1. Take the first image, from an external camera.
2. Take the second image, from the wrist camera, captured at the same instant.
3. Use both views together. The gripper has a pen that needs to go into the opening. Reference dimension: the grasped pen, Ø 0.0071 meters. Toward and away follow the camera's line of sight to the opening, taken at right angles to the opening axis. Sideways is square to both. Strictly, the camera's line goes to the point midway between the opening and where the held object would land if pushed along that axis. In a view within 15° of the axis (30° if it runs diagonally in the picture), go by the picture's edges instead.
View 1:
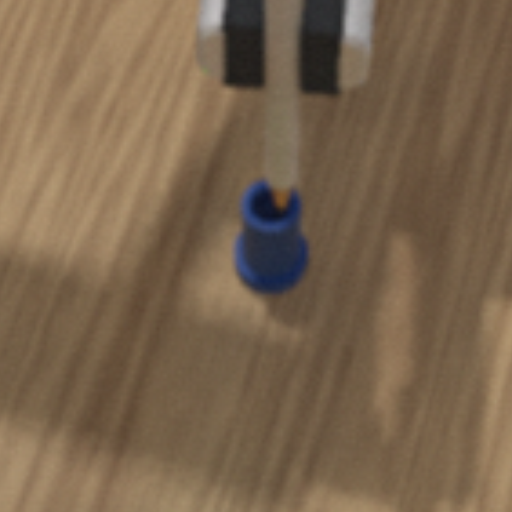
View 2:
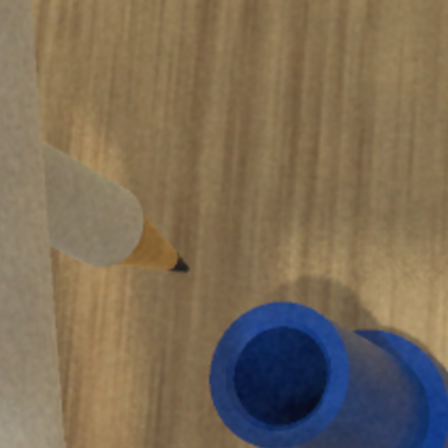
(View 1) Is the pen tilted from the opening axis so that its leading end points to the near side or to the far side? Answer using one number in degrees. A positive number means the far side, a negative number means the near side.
0

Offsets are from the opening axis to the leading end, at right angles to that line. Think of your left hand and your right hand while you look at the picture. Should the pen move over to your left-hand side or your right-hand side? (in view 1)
It should move over to the left-hand side.

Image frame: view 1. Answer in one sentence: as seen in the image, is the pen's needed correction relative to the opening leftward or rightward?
Its needed correction is leftward.

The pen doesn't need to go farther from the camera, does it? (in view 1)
Yes, it does.

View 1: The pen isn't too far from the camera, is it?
No, it isn't.
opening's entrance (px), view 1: (271, 204)
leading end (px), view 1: (281, 212)
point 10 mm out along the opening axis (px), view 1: (271, 183)
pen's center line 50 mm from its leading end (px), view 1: (282, 94)
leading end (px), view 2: (185, 268)
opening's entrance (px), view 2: (277, 374)
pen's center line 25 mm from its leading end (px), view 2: (55, 199)
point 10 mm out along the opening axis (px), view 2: (234, 354)
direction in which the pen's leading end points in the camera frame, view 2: [0.51, 0.29, 0.81]
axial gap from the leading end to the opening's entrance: 1.17 cm
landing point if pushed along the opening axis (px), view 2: (237, 296)
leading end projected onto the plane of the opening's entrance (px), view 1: (281, 237)

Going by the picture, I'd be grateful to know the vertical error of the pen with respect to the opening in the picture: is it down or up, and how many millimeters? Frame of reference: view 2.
Up, 4.8 mm
